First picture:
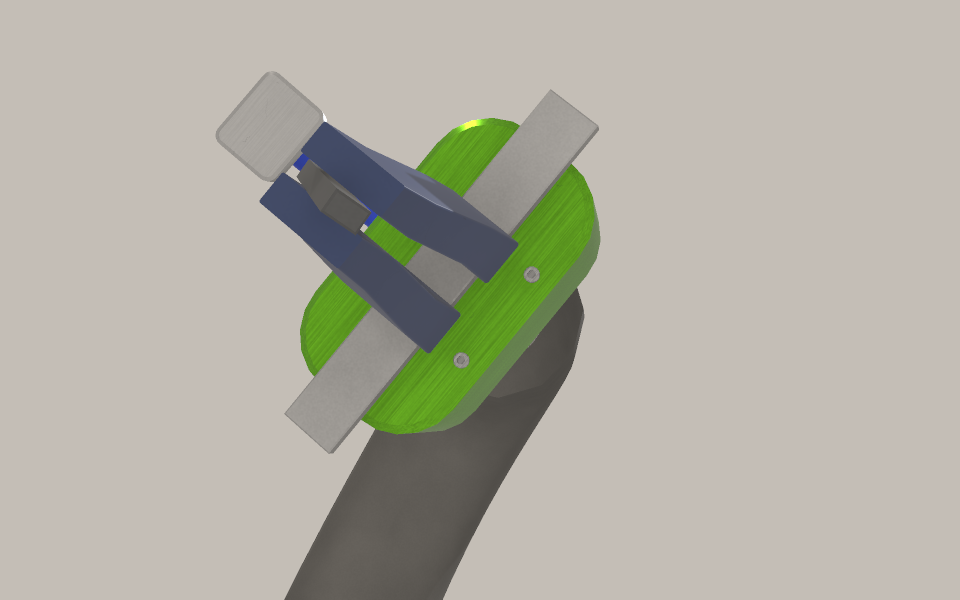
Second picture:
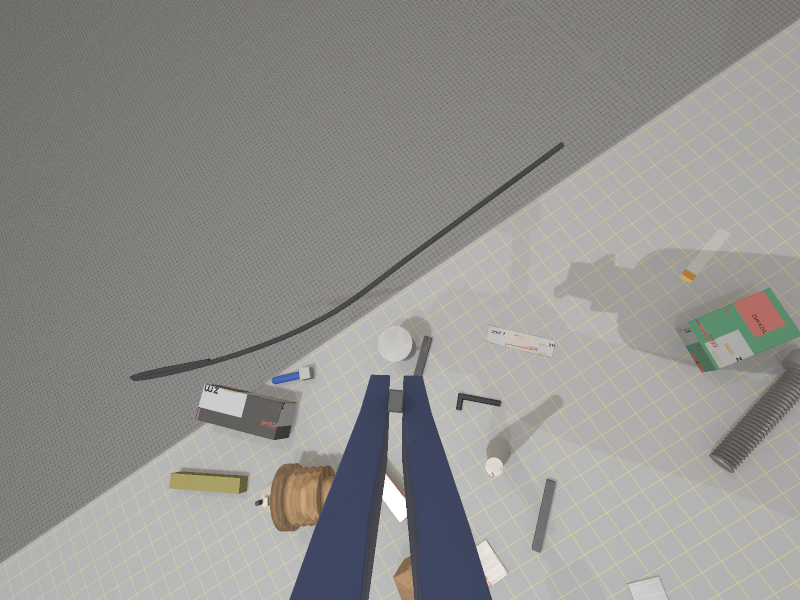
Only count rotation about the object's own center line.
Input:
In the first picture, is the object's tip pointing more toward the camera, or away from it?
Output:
Toward
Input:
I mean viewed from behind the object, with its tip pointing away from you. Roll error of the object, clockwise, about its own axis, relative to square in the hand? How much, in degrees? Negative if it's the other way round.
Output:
+4
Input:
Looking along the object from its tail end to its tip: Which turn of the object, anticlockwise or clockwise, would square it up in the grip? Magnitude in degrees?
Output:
Anticlockwise, 4°
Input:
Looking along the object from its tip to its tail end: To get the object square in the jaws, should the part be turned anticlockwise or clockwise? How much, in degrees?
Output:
Clockwise, 4°
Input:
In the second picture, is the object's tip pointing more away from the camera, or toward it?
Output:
Away
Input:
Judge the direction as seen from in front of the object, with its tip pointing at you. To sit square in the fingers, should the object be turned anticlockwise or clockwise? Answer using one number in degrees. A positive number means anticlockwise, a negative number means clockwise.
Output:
-4
